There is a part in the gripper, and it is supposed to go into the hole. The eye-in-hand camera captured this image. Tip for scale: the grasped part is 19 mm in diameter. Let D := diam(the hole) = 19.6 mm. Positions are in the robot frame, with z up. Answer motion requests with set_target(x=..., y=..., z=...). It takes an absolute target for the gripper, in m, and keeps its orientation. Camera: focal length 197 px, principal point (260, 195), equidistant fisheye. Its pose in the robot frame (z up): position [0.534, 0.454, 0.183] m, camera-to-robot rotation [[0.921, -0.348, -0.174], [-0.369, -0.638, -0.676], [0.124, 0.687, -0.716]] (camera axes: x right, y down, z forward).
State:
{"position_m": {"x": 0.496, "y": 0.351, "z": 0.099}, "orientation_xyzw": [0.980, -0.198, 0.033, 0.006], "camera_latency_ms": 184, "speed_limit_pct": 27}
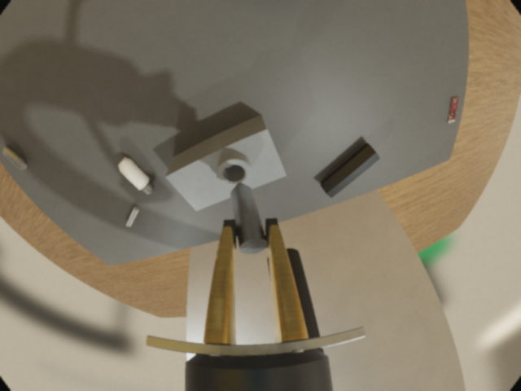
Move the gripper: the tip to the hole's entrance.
set_target(x=0.494, y=0.357, z=0.090)
